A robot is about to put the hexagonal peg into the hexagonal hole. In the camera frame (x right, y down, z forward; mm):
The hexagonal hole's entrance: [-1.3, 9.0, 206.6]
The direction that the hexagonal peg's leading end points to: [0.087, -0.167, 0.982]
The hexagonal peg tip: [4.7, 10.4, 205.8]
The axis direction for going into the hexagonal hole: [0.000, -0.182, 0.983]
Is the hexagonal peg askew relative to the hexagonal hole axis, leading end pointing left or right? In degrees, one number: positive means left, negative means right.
-5
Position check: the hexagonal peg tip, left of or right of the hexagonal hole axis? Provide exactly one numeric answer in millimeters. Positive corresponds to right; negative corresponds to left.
+5.9
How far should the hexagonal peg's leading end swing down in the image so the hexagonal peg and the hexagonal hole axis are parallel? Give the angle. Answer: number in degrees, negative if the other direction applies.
-1
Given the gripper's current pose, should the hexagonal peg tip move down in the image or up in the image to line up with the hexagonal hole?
up
